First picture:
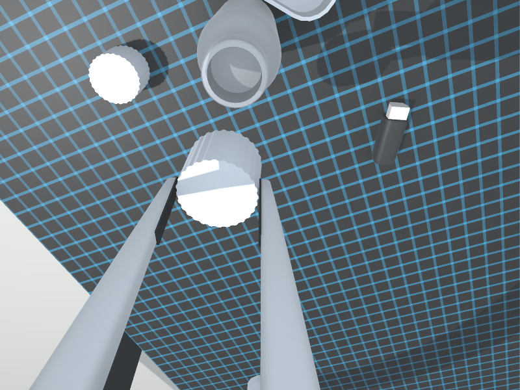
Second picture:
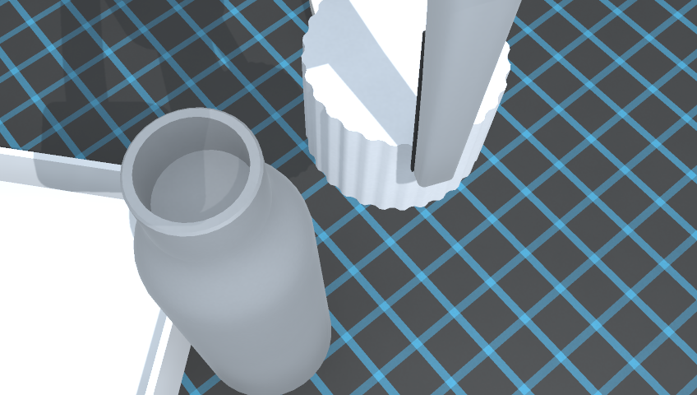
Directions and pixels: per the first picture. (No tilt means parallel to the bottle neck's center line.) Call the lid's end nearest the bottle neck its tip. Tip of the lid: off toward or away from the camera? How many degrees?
Toward, 3°

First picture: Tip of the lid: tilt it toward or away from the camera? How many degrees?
Away, 3°

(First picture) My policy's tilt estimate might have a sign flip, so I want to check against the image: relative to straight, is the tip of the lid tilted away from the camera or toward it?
The tip is tilted toward the camera.

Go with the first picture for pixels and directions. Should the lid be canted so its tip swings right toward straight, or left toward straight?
Left

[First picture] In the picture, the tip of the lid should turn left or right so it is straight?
left

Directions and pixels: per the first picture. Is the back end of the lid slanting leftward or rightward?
It slants leftward.

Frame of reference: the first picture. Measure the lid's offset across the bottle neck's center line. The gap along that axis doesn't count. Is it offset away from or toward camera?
Away

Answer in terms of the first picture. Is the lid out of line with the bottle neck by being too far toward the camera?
No

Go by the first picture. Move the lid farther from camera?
No
